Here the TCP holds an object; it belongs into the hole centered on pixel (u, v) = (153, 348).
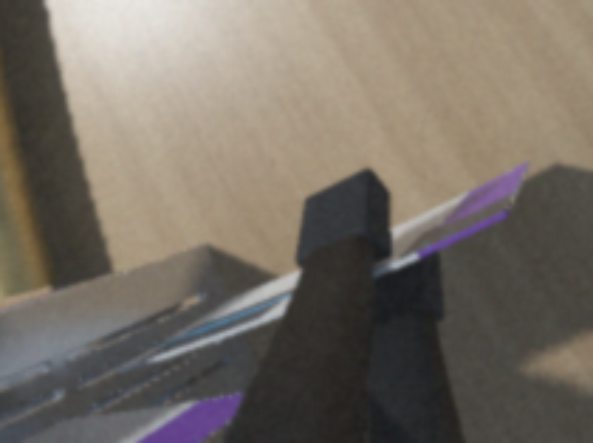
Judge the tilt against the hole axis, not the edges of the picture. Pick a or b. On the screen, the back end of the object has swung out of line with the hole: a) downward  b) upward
b
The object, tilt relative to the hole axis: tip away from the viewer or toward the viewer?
Toward
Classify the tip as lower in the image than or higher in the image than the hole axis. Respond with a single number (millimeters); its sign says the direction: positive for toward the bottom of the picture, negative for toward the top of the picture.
-2.3
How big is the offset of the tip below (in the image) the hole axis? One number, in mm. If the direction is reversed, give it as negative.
-2.3
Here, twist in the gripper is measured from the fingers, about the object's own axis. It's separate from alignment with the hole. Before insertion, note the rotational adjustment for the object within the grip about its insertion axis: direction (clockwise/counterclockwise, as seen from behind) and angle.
Counterclockwise, 30°
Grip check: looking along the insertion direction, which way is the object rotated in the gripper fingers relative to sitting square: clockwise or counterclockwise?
Clockwise
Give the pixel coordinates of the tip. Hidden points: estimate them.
(183, 331)
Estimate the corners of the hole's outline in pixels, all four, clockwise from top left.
(77, 380), (210, 314), (212, 320), (80, 388)
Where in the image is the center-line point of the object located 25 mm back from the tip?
(267, 298)
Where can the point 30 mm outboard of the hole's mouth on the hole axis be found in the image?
(250, 324)
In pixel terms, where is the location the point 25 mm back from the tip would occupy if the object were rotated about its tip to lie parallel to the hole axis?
(269, 309)
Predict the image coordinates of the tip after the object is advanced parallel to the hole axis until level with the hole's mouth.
(152, 338)
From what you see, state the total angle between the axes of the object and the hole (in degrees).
6
